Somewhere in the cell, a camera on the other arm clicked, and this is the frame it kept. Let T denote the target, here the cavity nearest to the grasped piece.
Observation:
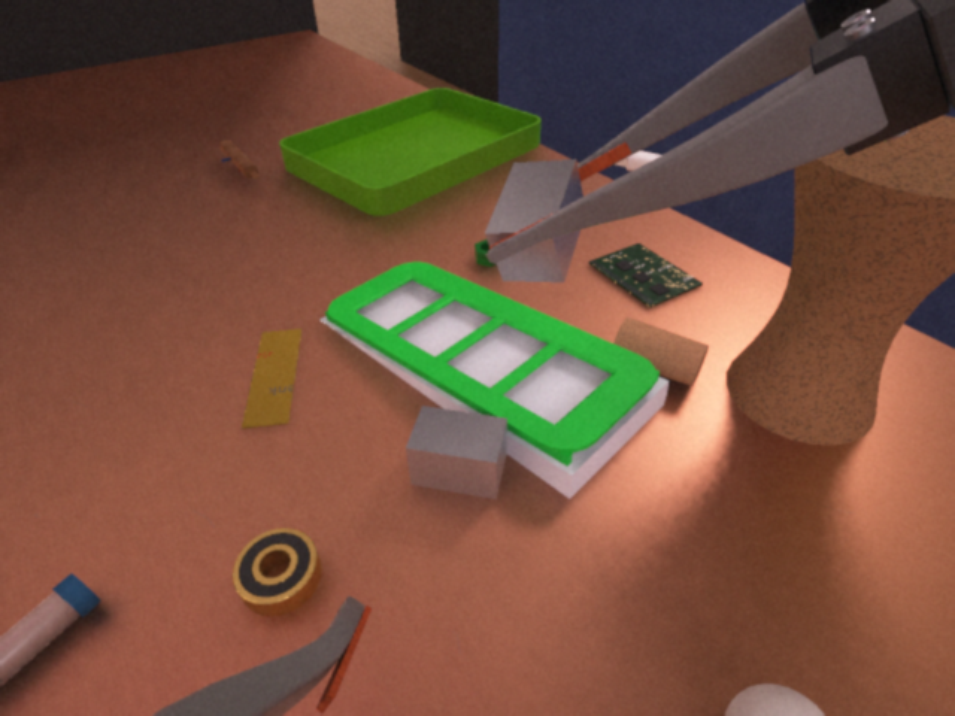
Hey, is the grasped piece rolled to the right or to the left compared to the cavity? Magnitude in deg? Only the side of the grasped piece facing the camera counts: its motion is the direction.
Right, 23°
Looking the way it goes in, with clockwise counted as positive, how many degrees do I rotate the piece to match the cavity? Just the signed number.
+23
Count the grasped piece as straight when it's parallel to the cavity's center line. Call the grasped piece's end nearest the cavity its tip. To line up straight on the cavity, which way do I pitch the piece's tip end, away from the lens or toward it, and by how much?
Toward the lens, 16°
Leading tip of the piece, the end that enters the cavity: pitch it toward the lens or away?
Toward the lens
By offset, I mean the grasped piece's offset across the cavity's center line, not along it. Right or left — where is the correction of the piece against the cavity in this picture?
Right
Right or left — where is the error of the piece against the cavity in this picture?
Left
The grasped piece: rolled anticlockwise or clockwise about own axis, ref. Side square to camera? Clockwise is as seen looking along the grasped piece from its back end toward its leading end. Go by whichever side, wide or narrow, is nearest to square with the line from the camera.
Clockwise
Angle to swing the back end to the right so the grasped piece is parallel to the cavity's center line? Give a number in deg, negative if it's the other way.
11
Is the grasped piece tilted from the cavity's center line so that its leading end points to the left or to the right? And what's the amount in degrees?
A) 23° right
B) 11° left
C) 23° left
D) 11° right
D
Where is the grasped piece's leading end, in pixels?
(545, 245)
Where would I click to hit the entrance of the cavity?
(558, 381)
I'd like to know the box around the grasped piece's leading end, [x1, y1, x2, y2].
[503, 211, 586, 282]
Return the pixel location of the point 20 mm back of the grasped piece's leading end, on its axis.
(532, 201)
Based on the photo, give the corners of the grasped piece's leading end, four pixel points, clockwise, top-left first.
(528, 212), (586, 211), (564, 282), (503, 280)
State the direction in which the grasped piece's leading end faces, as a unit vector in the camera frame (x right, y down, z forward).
[0.30, 0.56, 0.77]
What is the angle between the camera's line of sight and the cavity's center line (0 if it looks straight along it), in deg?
49°
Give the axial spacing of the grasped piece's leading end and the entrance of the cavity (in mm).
63 mm
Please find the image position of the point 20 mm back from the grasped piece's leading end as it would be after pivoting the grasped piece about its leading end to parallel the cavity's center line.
(545, 190)
